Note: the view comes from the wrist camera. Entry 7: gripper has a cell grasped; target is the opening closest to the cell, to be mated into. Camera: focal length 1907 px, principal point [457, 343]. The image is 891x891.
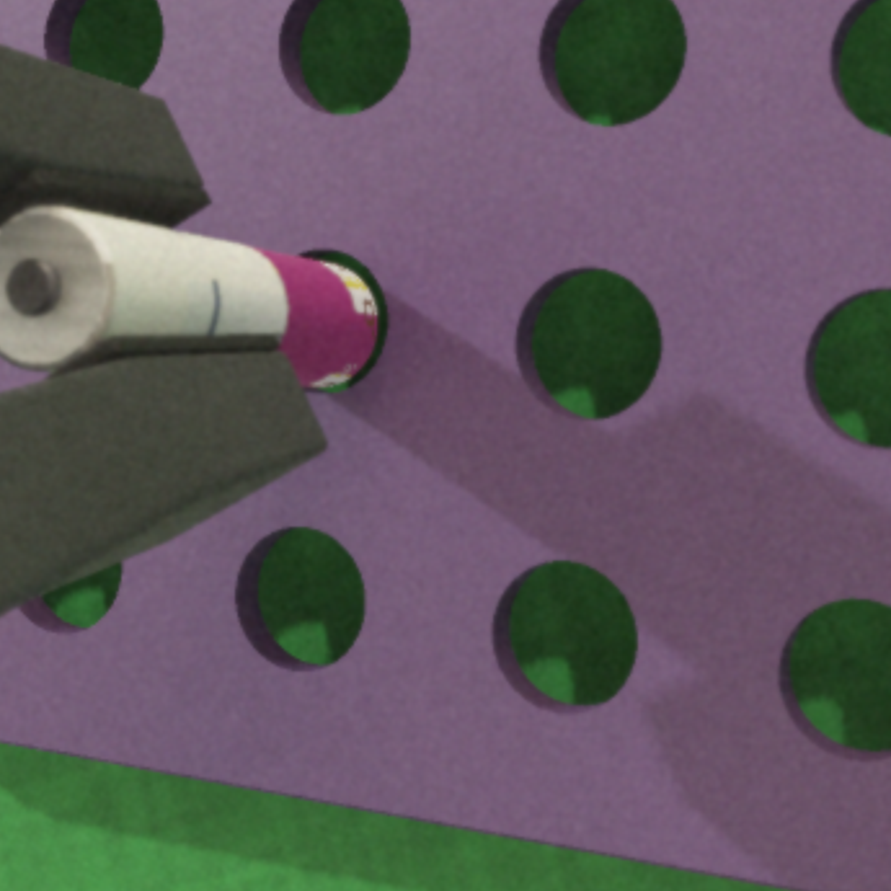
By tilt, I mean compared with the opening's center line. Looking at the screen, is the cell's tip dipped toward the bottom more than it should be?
Yes
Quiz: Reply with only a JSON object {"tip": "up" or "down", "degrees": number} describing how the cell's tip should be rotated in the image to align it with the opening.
{"tip": "up", "degrees": 2}
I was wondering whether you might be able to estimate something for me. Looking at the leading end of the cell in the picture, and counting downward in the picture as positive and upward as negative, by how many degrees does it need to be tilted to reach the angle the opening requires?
-2°
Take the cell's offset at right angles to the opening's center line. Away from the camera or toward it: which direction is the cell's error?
Toward the camera.
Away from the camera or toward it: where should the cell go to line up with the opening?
Away from it
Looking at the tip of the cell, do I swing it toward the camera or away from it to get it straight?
Toward
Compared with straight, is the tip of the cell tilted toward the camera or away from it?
The tip is tilted 2° away from the camera.
